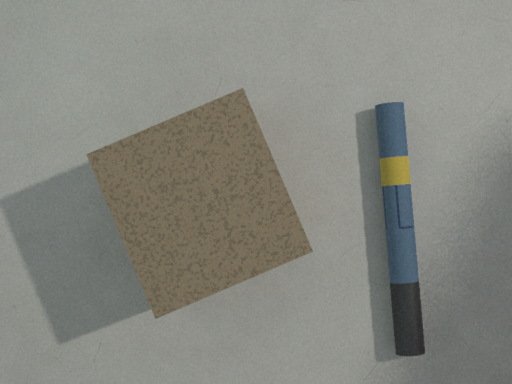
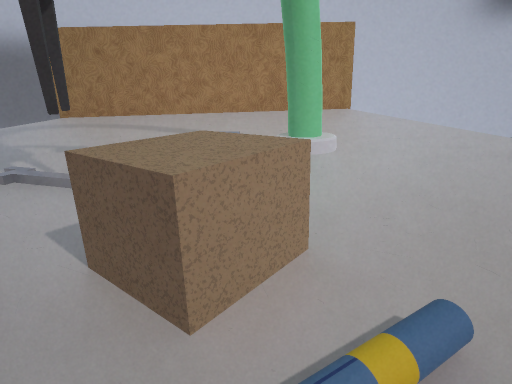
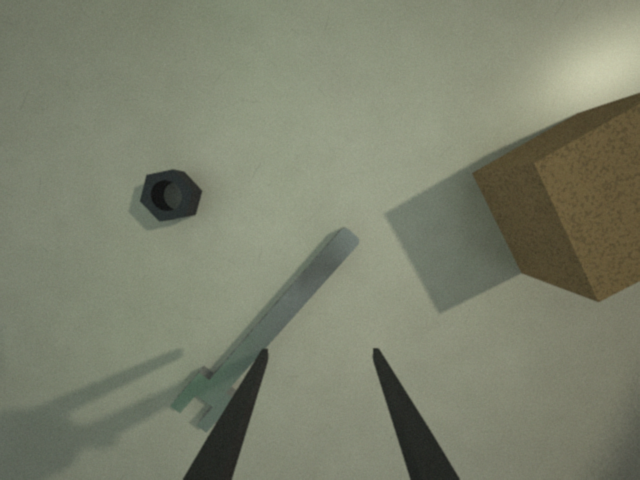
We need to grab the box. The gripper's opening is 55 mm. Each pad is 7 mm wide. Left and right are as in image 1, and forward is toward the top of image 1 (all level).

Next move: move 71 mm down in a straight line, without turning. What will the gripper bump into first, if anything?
The wrench
